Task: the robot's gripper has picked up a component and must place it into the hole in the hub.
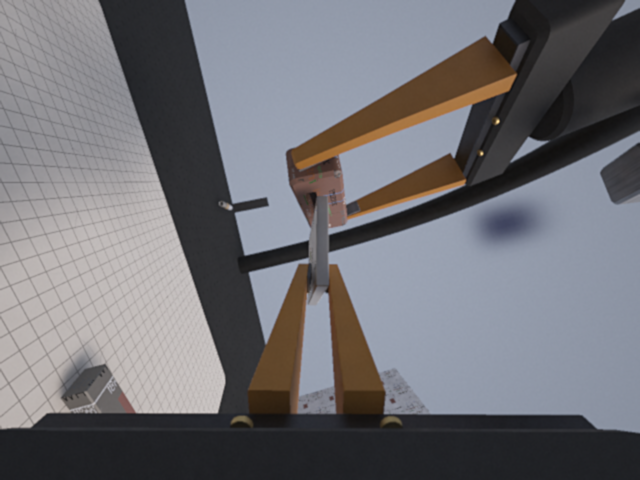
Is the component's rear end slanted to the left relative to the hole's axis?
yes
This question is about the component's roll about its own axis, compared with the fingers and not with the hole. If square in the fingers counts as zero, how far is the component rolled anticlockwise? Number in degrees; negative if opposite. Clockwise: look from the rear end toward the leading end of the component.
-6
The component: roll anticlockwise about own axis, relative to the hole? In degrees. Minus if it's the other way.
-15
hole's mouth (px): (317, 213)
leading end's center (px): (317, 219)
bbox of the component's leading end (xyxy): [309, 195, 327, 236]
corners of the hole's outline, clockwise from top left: (303, 193), (315, 191), (327, 227), (318, 229)
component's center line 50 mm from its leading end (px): (316, 283)
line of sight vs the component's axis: 62 degrees
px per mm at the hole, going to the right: 1.3
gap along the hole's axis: 8 mm
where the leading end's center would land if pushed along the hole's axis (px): (315, 210)
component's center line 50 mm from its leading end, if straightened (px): (327, 284)
